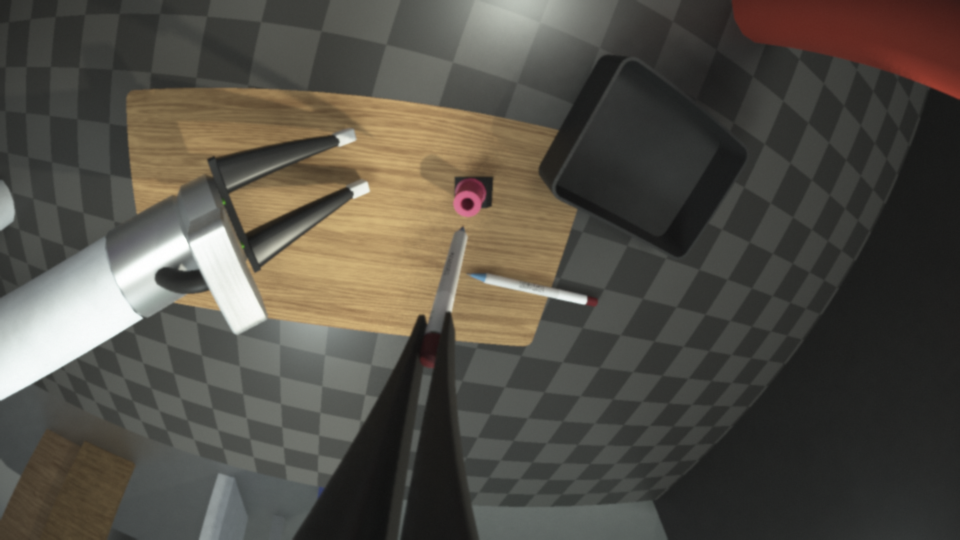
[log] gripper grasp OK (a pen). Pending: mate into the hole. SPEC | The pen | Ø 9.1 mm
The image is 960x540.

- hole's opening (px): (467, 204)
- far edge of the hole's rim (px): (465, 210)
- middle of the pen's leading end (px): (463, 226)
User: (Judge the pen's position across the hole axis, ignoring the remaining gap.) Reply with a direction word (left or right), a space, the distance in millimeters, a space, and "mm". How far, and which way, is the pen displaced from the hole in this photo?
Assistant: right 1 mm
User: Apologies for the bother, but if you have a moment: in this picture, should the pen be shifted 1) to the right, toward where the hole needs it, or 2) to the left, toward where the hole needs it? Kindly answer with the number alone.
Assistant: 2
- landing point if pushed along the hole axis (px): (468, 207)
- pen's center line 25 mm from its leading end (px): (459, 241)
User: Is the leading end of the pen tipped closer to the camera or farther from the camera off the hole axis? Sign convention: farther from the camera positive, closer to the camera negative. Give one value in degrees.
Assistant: 2.4
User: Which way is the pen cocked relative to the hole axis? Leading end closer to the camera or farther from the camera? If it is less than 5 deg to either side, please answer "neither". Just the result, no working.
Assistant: neither
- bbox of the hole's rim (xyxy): [460, 197, 473, 210]
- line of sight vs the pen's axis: 23.2 deg
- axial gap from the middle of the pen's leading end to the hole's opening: 34 mm
